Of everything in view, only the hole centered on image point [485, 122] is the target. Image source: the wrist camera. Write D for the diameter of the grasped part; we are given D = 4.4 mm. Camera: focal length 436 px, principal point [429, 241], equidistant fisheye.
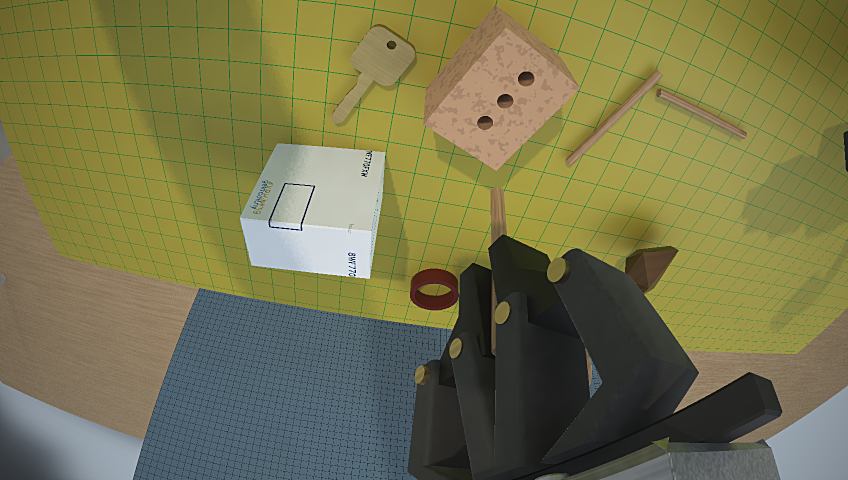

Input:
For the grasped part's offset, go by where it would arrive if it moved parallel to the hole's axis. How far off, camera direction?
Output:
4 mm too far from the camera.
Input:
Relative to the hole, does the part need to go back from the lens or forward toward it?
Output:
Forward toward the lens, 4 mm.
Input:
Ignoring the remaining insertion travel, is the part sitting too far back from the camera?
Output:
Yes.
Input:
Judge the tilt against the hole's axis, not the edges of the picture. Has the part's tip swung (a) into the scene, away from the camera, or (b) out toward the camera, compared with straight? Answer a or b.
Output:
a
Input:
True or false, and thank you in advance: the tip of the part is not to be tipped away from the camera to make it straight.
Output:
True
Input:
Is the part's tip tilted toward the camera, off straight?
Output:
No.
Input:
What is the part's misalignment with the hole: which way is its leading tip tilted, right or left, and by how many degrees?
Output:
Right, 3 degrees
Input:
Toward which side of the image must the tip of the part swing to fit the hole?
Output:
Left
